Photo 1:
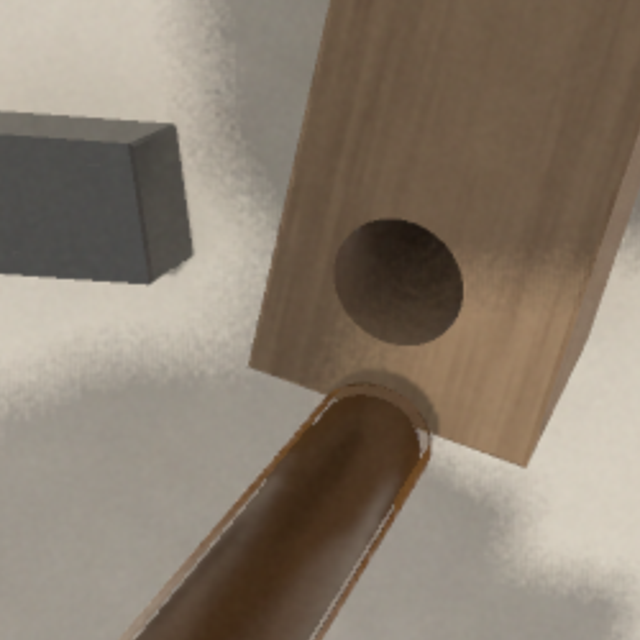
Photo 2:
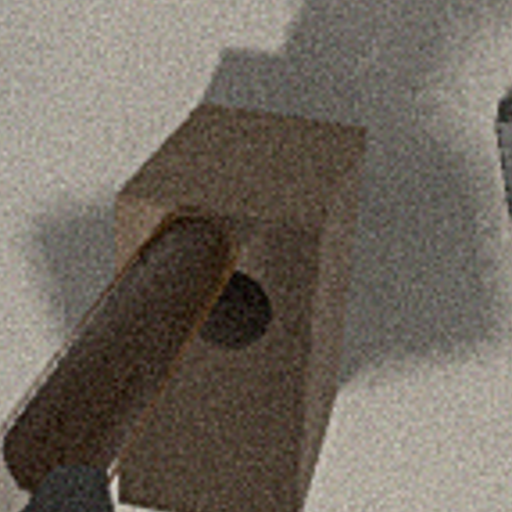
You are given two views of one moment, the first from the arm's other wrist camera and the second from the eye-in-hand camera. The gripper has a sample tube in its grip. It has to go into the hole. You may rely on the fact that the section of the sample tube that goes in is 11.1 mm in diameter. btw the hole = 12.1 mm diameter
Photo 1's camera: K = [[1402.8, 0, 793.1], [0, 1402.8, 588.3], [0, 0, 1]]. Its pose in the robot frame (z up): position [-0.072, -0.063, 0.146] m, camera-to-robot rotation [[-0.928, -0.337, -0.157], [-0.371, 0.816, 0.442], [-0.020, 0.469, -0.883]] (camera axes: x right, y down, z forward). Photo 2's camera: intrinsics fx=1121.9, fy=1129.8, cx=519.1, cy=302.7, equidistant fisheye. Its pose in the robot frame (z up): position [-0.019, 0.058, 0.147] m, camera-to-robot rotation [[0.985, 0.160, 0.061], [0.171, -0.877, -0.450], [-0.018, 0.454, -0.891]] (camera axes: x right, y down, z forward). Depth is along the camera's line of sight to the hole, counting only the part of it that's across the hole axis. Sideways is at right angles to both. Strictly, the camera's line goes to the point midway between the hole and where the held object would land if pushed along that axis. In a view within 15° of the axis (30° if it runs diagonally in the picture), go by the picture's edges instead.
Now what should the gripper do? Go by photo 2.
Move the sample tube 7.6 mm right and 10.0 mm farther from the camera. Then guide it straight in.
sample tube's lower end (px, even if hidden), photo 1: x=374, y=434
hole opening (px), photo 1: x=398, y=283
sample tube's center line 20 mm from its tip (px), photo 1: x=304, y=532
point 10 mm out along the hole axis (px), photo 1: x=368, y=315
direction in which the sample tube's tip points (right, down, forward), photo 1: [0.02, -0.49, 0.87]
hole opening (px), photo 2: x=227, y=309
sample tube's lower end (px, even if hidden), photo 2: x=198, y=244
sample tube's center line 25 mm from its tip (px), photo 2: x=133, y=338
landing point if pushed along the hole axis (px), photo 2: x=212, y=222
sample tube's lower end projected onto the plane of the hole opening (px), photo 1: x=395, y=408

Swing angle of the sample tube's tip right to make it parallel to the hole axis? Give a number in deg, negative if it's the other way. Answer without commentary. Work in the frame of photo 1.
-0.2
